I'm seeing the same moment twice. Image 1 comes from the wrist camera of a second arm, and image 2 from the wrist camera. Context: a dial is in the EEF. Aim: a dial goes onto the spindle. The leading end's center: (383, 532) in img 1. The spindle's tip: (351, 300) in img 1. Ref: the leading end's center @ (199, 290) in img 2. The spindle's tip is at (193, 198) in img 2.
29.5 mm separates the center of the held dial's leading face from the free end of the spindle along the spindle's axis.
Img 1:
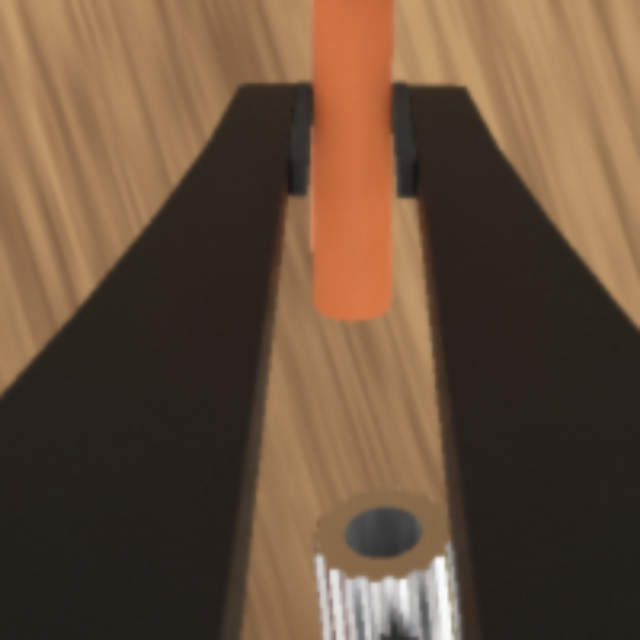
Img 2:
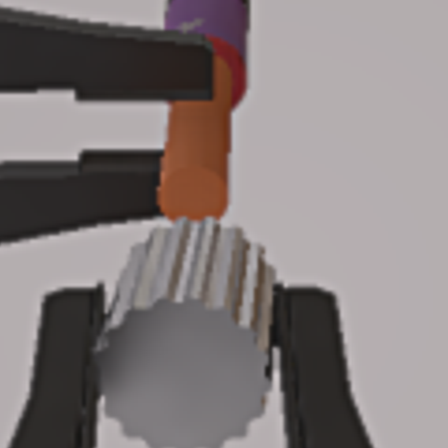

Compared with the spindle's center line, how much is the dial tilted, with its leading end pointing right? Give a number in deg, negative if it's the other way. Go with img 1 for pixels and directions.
-6

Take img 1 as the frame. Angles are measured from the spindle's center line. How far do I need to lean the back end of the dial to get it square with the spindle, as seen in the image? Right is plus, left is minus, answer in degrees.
-6°

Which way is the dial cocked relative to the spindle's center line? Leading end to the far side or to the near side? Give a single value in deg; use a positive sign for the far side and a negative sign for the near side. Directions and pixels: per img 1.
3

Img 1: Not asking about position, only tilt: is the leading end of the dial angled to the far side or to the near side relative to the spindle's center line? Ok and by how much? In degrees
3° to the far side

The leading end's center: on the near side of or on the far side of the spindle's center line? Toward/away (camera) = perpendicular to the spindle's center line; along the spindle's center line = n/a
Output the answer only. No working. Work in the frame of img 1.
Far side

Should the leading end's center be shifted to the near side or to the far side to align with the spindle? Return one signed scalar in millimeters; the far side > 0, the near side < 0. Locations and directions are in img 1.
-1.7
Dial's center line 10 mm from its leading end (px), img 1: (391, 613)
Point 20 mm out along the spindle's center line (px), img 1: (351, 464)
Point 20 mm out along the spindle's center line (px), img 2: (188, 277)
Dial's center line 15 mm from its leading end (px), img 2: (186, 354)
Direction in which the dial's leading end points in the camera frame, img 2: [0.05, -0.42, 0.91]
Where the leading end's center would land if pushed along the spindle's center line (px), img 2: (206, 171)
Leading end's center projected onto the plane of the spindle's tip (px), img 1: (384, 293)

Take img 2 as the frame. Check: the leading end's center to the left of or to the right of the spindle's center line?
Right

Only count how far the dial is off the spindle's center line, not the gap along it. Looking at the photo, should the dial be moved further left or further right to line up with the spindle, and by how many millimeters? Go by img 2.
Further left, 1.4 mm
